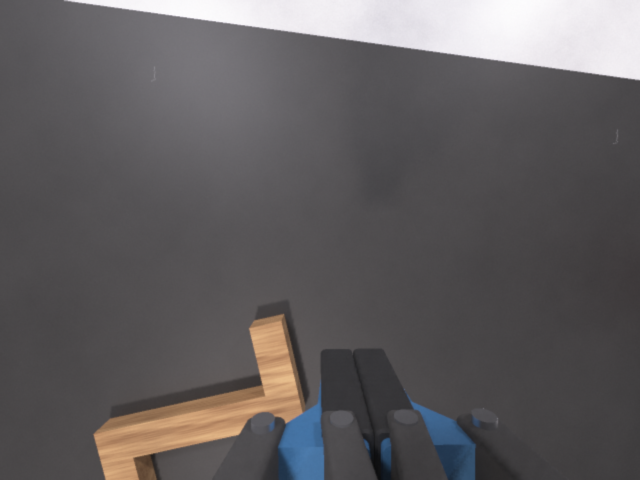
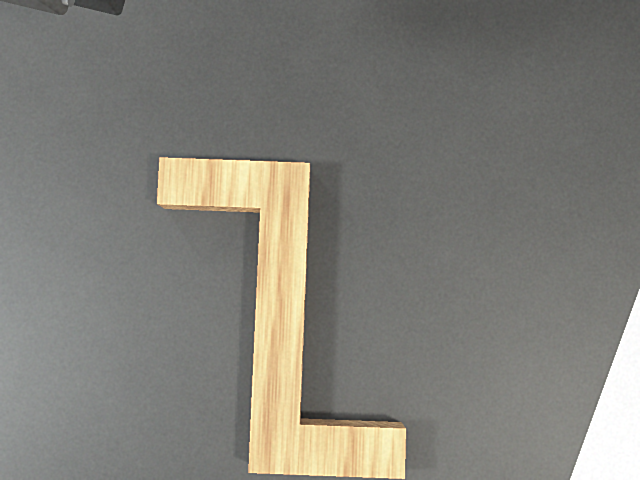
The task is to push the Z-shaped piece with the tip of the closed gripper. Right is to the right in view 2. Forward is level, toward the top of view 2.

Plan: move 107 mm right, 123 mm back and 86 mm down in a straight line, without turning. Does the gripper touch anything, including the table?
No.
